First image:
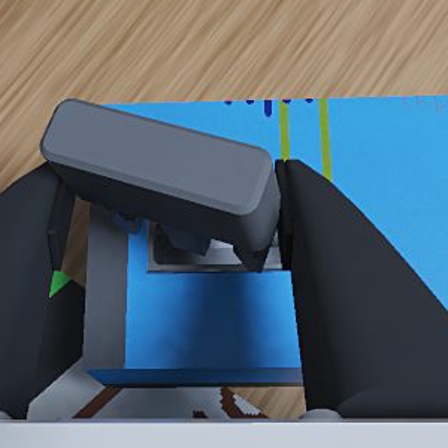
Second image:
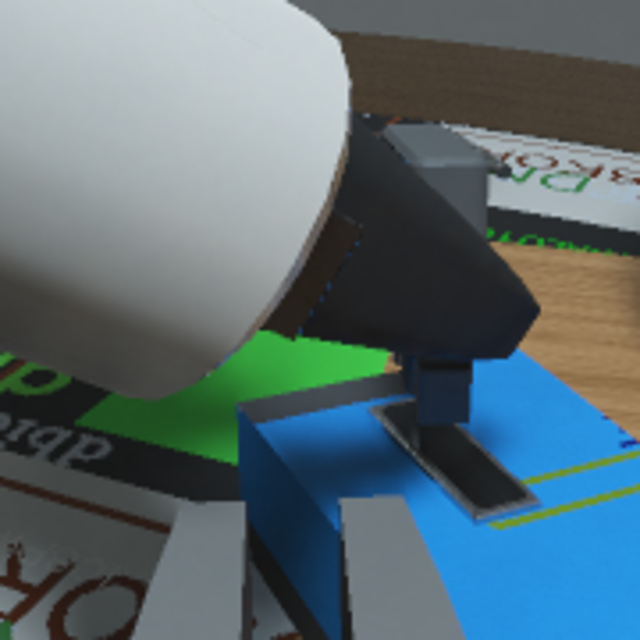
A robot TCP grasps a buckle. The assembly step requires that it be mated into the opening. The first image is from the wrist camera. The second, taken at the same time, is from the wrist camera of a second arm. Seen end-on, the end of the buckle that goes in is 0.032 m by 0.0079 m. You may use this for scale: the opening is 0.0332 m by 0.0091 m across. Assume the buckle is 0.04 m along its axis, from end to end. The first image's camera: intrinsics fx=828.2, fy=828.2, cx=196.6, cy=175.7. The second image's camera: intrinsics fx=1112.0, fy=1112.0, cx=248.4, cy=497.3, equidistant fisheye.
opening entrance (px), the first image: (235, 242)
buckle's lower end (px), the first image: (197, 233)
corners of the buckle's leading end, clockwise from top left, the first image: (137, 195), (274, 235), (261, 274), (122, 231)
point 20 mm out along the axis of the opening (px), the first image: (233, 210)
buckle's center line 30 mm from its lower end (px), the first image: (164, 175)
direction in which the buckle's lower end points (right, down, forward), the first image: [0.17, 0.37, 0.91]
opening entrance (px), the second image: (450, 450)
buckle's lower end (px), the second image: (428, 388)
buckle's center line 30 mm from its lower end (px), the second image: (430, 203)
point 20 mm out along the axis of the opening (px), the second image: (458, 335)
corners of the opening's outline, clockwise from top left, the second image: (377, 408), (425, 398), (530, 497), (479, 510)
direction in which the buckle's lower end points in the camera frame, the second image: [0.05, 0.89, 0.45]
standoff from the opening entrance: 7.4 mm
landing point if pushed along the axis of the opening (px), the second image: (426, 429)
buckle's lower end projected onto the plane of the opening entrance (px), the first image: (199, 244)

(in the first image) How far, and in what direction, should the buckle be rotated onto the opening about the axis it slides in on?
20.1 degrees counterclockwise

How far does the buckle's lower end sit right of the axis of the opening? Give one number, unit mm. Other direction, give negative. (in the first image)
-7.2

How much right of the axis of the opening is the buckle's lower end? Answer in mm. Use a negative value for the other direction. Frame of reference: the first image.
-7.2

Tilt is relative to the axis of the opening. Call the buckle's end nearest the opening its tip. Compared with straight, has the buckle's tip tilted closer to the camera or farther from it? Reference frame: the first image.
Closer to the camera.

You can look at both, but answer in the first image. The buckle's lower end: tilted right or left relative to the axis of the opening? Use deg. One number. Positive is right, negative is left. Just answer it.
+6.6

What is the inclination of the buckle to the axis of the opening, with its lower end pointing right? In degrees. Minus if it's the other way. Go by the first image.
+6.6

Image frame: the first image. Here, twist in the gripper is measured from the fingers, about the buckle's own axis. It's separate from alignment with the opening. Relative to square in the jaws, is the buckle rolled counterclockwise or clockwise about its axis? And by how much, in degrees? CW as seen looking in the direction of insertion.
clockwise, 20.2°
